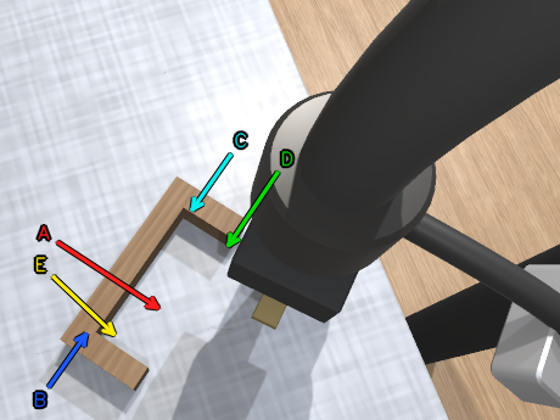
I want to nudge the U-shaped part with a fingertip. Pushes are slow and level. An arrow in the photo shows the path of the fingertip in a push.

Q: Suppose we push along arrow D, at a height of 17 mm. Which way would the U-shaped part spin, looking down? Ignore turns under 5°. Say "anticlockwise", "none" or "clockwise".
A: clockwise
